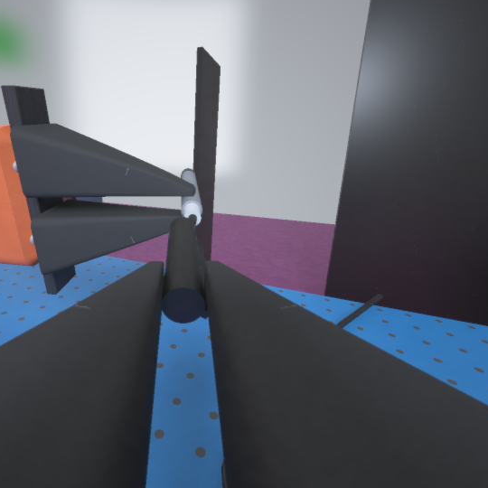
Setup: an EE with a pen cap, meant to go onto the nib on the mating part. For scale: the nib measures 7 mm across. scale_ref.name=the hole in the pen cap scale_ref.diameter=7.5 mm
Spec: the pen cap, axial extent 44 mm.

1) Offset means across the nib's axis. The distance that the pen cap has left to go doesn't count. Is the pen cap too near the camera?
No

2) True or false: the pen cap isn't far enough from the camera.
False

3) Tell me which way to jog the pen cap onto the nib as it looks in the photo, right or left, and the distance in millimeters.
Right, 4 millimeters

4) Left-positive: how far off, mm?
4 mm

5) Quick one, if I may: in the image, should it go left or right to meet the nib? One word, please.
right
